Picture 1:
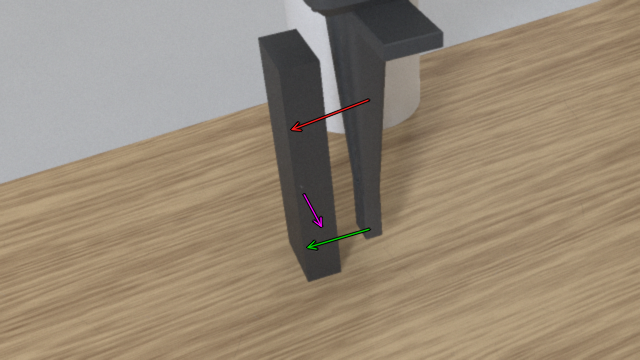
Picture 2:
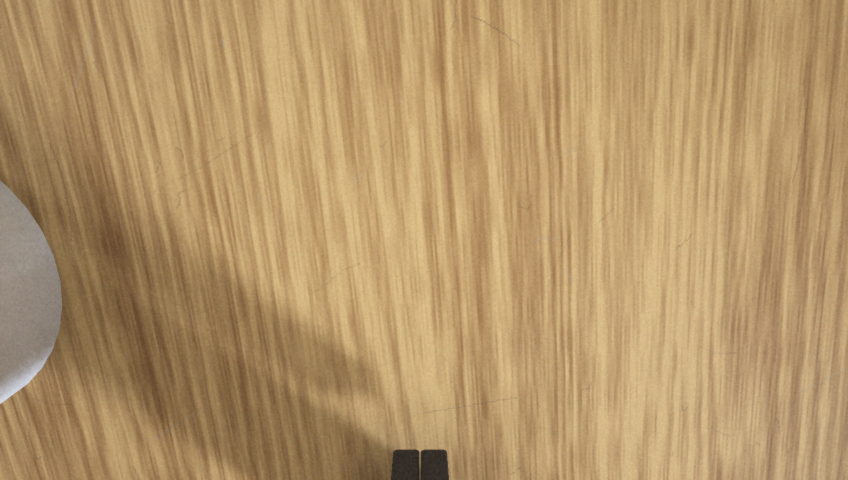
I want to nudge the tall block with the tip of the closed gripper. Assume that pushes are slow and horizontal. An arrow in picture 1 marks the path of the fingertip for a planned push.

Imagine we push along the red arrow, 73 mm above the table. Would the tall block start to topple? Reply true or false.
true
